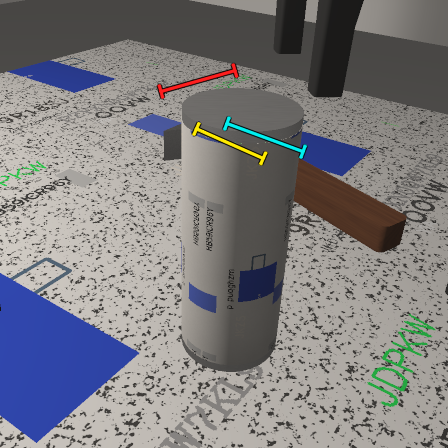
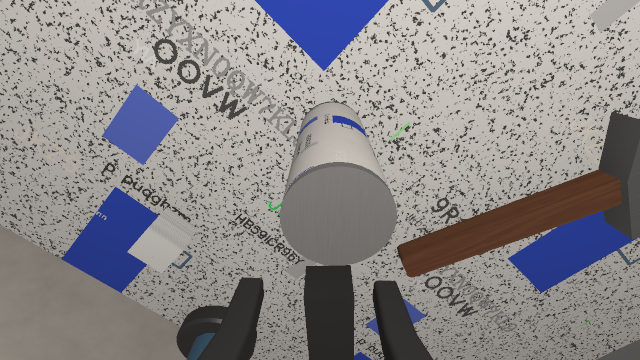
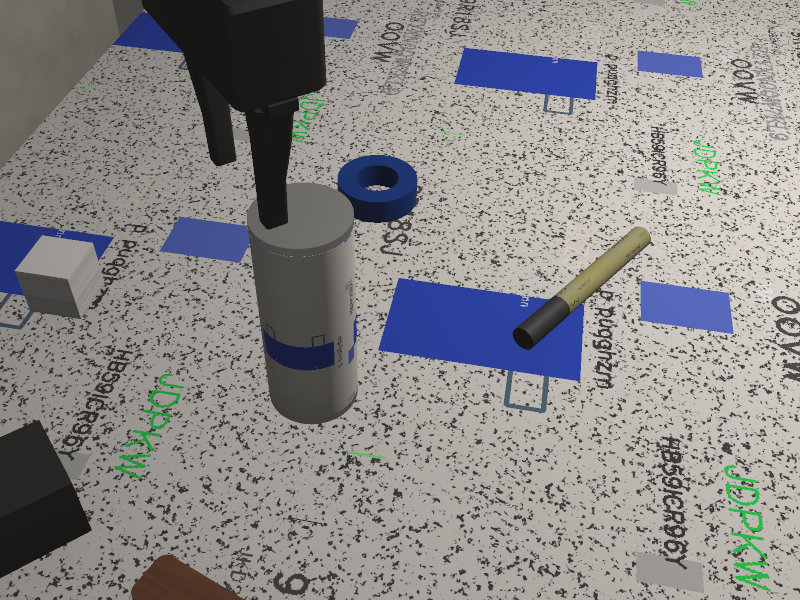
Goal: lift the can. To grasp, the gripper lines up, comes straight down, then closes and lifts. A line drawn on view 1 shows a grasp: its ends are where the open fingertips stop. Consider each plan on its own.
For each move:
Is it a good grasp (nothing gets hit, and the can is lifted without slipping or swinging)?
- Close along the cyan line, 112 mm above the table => No.
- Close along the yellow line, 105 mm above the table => No.
